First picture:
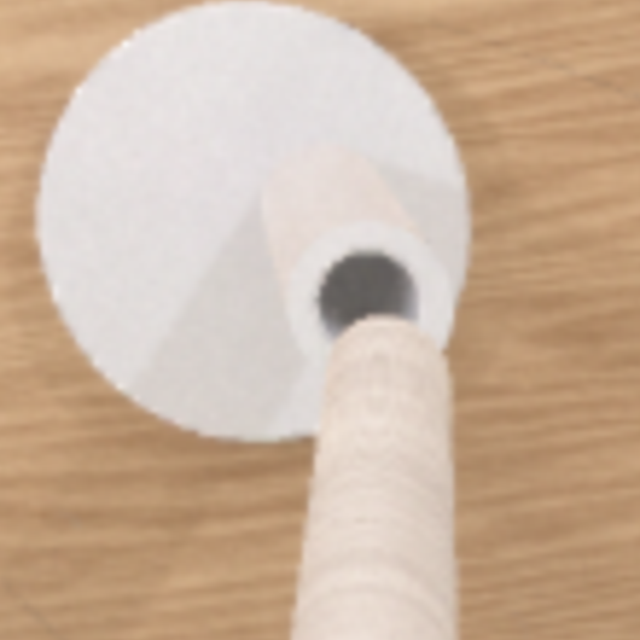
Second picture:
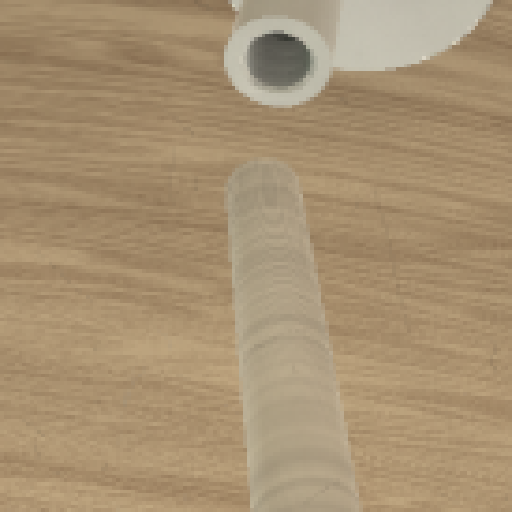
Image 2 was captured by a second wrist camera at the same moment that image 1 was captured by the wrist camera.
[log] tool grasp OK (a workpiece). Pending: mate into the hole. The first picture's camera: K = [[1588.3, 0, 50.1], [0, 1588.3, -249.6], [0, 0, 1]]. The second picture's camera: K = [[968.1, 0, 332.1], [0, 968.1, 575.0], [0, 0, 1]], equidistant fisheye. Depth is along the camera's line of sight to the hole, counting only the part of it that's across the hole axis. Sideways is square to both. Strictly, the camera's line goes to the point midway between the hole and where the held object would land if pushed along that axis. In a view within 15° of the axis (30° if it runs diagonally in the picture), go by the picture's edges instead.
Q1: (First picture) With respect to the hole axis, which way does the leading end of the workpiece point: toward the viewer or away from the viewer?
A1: Toward
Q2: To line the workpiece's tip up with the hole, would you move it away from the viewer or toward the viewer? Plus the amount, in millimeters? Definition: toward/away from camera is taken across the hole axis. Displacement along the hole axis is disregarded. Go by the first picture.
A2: 3.7 mm away
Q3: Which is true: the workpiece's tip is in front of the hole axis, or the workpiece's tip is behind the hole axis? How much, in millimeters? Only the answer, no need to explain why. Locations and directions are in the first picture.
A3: 3.7 mm in front
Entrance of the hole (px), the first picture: [370, 305]
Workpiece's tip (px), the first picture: [388, 374]
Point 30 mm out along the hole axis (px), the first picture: [404, 379]
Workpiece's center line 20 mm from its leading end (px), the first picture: [382, 475]
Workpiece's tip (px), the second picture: [262, 190]
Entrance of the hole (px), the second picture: [277, 62]
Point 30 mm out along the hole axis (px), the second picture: [257, 146]
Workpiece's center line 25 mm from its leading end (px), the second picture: [274, 274]
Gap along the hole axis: 38.0 mm
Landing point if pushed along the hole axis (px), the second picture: [287, 77]
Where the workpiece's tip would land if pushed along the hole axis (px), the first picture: [347, 282]
